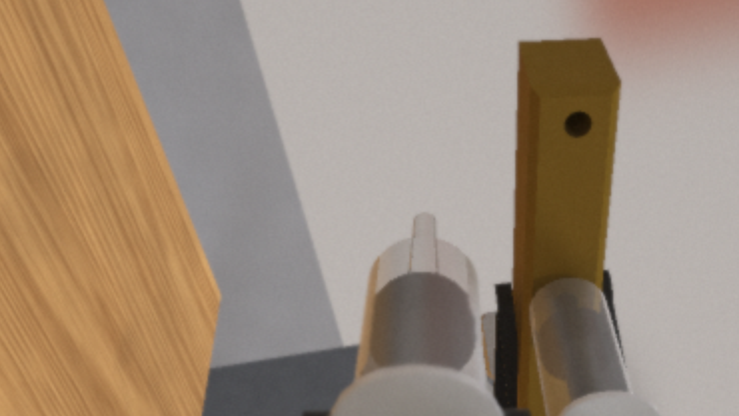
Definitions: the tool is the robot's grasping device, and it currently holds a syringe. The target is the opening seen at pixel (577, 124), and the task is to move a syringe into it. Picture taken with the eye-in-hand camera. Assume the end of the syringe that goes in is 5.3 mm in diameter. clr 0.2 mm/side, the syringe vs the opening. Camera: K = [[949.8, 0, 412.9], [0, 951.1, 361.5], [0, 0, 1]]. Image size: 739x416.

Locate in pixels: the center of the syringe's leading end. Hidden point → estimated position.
(424, 222)

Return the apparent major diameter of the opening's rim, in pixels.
29

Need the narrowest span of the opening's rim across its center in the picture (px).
25

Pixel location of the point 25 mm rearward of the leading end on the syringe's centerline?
(423, 287)

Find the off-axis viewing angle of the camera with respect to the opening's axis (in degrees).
25

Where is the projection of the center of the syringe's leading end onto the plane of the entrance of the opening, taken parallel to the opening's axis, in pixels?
(423, 151)

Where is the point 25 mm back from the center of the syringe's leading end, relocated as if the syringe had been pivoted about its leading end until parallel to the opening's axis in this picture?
(426, 298)

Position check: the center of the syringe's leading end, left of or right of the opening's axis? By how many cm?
3.2 cm left

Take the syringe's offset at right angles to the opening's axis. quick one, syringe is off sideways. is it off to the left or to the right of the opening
to the left
